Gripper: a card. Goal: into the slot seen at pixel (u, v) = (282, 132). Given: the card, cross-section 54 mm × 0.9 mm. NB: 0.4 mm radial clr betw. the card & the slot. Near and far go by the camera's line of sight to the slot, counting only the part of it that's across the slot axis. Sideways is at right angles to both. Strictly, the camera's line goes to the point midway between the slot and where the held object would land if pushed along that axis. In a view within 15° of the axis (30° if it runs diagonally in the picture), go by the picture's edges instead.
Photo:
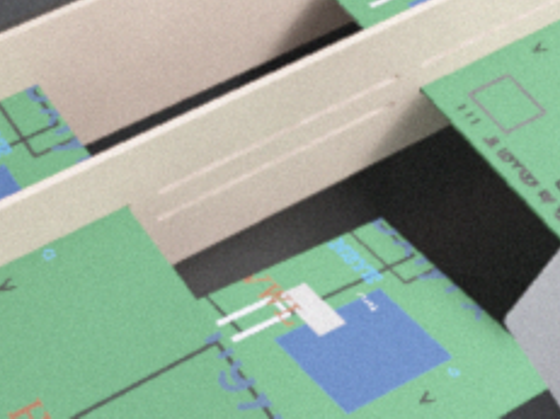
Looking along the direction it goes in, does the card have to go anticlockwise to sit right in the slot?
Yes
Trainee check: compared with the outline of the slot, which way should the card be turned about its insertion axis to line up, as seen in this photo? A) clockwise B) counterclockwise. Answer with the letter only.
B
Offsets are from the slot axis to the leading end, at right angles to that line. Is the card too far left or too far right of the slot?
left
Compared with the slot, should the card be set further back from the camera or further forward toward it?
Further forward
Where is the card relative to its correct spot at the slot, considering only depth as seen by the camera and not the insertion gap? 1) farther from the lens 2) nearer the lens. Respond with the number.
1
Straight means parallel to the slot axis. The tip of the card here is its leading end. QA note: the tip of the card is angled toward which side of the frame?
Left
